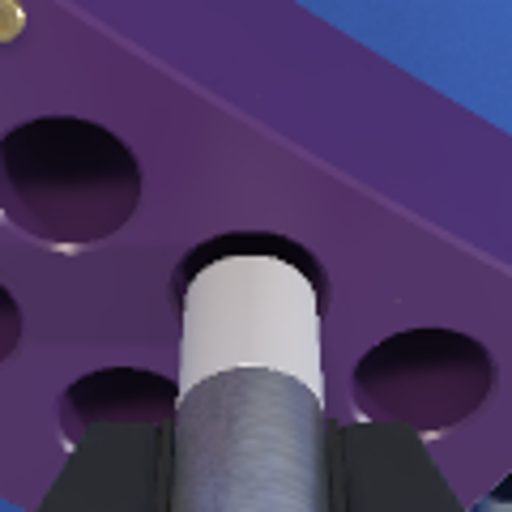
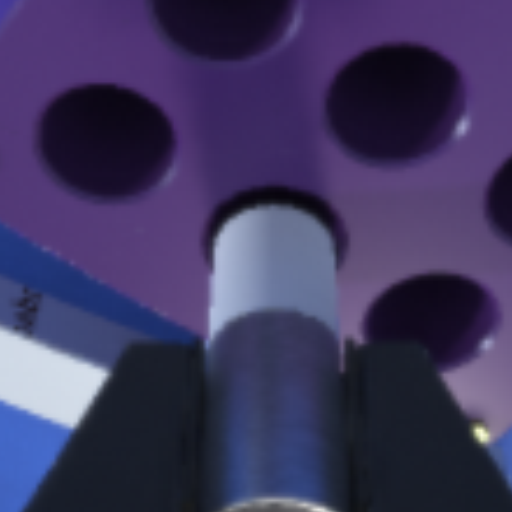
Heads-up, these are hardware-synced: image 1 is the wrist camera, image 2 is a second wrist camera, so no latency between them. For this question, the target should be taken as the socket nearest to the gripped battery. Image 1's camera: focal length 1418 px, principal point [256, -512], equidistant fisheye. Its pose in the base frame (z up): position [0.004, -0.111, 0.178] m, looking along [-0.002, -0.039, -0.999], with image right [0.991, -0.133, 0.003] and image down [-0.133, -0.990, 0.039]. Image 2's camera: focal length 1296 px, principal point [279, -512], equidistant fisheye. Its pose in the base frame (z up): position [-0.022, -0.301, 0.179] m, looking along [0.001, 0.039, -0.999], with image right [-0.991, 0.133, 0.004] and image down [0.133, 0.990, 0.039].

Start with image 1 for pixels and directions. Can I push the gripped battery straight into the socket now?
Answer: Yes. It's lined up and straight, so guide it straight in.
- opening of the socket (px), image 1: [249, 294]
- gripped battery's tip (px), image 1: [250, 304]
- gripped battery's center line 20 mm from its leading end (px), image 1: [250, 415]
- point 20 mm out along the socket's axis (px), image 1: [249, 403]
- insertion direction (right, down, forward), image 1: [0.00, -0.04, 1.00]
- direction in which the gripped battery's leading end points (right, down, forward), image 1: [0.00, -0.04, 1.00]
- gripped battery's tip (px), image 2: [274, 250]
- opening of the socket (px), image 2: [274, 243]
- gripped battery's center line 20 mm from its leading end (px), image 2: [274, 352]
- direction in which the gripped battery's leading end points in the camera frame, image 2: [0.00, -0.04, 1.00]
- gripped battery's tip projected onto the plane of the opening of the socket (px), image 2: [274, 242]
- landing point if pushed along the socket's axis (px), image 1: [250, 295]
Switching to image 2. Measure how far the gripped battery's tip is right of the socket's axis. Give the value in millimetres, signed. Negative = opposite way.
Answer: -0.1
